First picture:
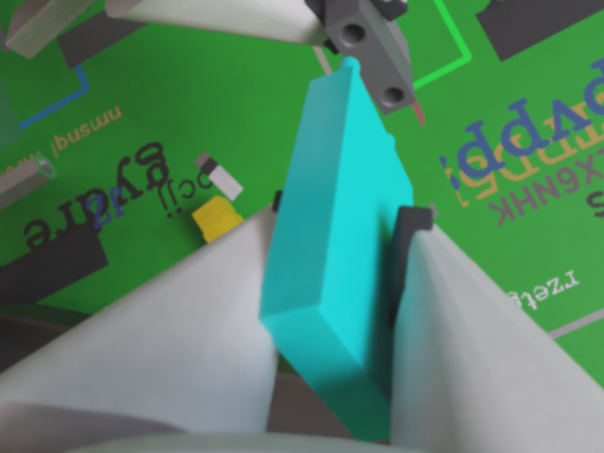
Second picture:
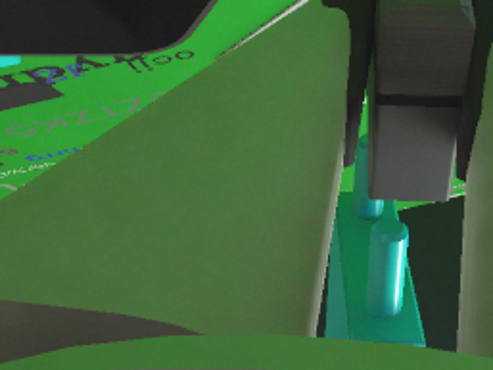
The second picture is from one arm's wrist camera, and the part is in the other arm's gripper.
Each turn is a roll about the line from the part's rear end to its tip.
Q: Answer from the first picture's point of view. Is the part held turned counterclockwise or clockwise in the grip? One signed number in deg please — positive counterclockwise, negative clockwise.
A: 30
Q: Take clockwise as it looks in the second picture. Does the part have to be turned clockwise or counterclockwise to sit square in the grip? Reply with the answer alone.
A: Counterclockwise
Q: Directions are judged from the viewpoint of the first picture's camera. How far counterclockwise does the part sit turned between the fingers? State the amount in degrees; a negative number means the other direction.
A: 30
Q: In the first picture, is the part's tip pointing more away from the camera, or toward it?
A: Away
